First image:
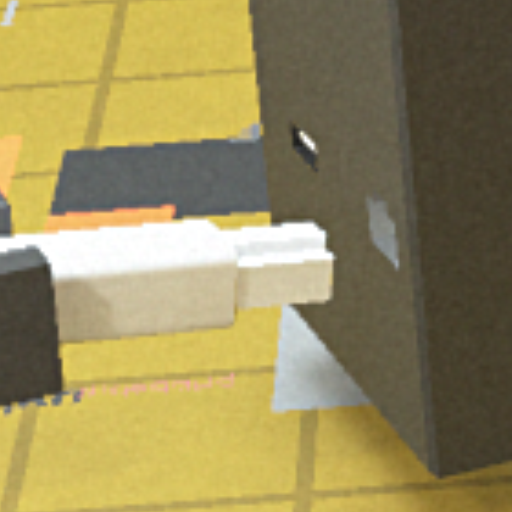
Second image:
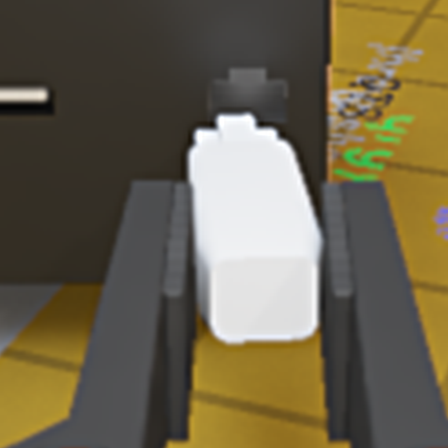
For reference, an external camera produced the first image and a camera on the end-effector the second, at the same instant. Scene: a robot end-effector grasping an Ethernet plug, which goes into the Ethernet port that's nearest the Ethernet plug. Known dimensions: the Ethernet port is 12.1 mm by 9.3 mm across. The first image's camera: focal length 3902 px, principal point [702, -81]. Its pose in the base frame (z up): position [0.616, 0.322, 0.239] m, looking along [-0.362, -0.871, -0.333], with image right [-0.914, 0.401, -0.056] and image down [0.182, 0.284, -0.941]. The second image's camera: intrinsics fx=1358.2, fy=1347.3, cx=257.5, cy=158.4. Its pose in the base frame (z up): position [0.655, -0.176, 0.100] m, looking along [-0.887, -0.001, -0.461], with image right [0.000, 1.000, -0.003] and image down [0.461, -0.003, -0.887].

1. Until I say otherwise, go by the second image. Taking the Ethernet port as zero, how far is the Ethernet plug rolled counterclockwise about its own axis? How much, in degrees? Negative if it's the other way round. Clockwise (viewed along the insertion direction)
0
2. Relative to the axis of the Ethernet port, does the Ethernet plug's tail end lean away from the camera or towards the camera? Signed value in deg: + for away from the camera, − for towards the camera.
-10
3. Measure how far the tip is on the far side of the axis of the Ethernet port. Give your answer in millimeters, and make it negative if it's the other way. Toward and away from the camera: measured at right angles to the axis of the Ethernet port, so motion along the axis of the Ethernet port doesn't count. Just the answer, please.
4
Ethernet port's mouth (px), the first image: [382, 231]
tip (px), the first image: [317, 264]
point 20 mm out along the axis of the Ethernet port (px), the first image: [251, 260]
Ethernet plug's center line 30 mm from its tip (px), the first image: [121, 282]
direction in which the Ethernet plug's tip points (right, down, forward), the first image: [0.88, -0.04, 0.48]
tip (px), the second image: [235, 150]
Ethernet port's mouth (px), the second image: [247, 101]
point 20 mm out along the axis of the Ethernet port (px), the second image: [246, 160]
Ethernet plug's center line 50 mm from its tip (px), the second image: [260, 278]
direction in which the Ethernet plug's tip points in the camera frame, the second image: [-0.07, -0.31, 0.95]
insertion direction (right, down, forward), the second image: [0.00, -0.46, 0.89]
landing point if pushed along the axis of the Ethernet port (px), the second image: [236, 123]
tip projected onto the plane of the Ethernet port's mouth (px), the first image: [380, 250]
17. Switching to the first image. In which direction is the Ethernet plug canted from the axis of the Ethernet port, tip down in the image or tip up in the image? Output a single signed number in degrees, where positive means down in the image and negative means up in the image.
7
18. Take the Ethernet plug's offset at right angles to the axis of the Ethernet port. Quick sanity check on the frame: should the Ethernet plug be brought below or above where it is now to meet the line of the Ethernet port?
Above
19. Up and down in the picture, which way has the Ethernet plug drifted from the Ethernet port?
Down
